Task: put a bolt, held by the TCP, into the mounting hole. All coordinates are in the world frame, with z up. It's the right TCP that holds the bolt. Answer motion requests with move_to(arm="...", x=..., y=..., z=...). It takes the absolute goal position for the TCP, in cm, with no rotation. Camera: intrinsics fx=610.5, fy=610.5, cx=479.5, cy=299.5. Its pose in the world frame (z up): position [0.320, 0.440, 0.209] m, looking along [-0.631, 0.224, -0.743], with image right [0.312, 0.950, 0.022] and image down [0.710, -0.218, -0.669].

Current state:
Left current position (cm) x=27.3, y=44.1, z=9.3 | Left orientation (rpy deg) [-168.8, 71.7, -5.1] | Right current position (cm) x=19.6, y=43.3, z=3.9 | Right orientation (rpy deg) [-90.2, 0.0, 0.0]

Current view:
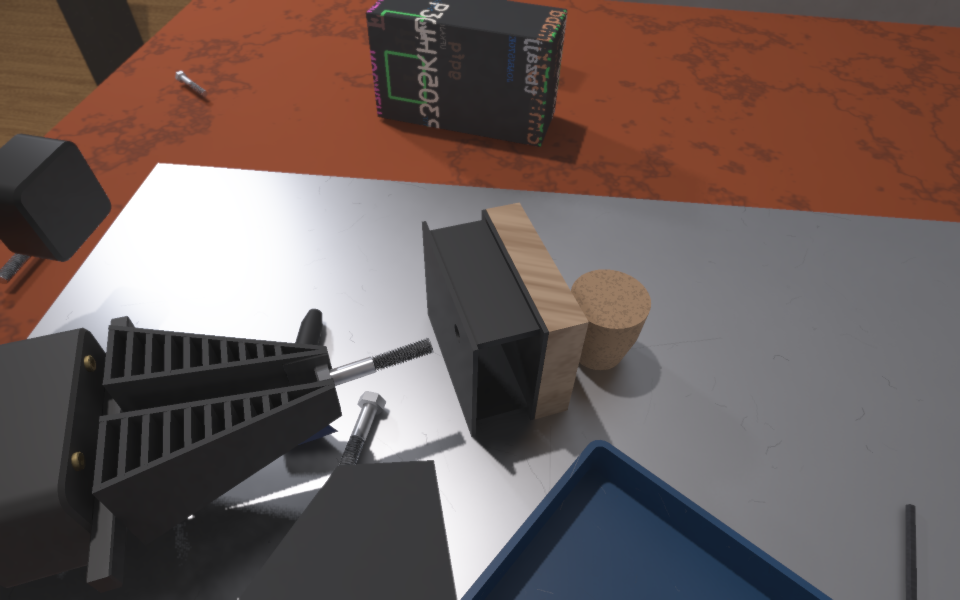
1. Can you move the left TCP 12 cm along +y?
move_to(arm="left", x=27.3, y=56.1, z=9.3)
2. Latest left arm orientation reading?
[-168.8, 71.7, -5.1]
